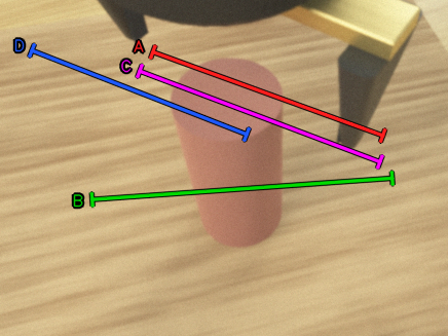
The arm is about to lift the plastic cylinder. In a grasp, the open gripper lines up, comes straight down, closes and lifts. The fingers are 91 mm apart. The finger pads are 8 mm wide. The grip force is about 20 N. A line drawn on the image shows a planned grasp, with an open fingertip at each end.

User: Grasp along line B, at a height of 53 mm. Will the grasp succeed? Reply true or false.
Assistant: false
